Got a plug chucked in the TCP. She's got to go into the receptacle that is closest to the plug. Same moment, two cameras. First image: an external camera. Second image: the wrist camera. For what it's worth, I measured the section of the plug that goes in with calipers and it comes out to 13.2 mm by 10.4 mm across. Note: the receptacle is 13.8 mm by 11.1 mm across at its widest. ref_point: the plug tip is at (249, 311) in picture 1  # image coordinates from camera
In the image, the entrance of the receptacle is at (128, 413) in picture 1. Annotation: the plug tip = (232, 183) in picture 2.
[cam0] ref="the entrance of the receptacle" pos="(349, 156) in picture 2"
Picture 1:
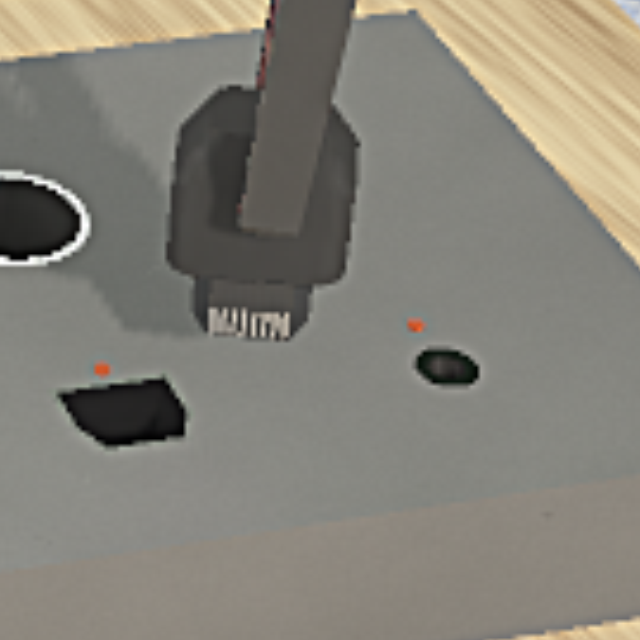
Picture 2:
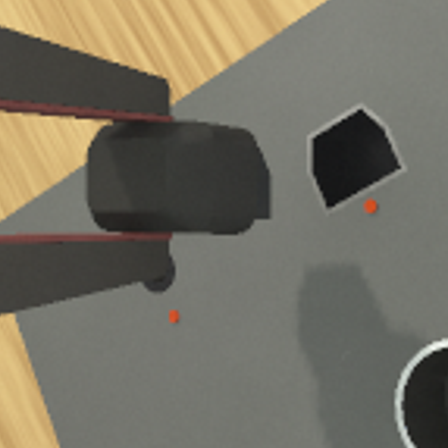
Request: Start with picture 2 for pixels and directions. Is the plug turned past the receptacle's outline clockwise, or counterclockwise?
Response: clockwise

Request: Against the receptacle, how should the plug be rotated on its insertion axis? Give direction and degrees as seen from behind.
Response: Anticlockwise 26.9°

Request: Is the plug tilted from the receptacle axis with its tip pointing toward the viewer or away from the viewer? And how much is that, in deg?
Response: 4.5° away

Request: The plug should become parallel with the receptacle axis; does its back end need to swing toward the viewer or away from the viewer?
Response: away

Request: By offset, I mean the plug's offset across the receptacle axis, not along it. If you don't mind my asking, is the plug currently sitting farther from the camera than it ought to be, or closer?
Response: farther

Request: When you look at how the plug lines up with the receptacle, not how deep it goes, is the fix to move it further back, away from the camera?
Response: No
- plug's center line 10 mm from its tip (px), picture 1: (257, 241)
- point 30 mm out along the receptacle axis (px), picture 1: (165, 205)
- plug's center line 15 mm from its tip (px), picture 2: (177, 179)
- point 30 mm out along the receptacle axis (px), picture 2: (235, 148)
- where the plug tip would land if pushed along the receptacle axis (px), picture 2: (284, 185)
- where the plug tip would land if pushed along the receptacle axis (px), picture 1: (230, 406)
